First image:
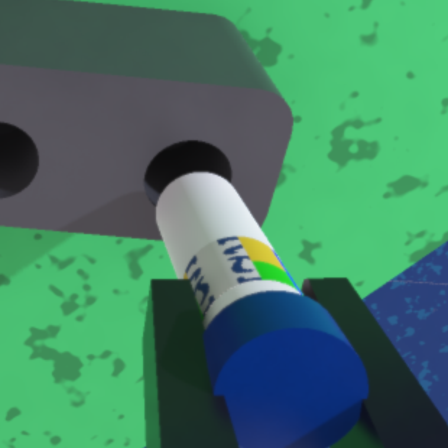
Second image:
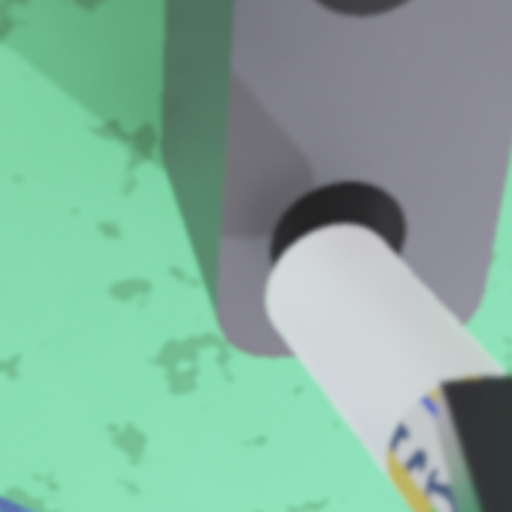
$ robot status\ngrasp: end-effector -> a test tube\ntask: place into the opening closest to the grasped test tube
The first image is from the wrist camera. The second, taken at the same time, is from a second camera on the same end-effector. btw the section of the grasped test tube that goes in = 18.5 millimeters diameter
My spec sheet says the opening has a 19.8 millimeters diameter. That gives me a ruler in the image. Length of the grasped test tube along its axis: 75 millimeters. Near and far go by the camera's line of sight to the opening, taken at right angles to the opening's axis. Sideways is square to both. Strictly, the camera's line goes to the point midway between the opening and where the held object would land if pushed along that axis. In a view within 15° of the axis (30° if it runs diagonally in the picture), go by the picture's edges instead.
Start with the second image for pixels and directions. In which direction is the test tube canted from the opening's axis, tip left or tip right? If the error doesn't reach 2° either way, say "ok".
left

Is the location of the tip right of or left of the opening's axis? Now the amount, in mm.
left, 4 mm

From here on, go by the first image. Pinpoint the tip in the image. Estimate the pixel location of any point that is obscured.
[197, 210]

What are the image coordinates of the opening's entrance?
[187, 179]

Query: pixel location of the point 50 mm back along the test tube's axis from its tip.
[250, 316]

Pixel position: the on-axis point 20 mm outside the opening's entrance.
[205, 225]

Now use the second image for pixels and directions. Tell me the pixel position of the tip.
[326, 281]

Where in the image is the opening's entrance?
[338, 241]

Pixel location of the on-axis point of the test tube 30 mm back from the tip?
[430, 405]

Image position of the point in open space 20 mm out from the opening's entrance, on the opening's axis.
[379, 323]

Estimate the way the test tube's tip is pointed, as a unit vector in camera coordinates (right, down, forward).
[-0.28, -0.52, 0.81]

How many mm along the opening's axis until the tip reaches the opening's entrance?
7 mm

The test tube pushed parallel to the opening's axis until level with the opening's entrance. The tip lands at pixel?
[312, 252]

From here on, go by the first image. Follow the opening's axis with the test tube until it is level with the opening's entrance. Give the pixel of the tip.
[190, 193]

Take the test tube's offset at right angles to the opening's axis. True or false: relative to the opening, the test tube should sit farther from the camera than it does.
False
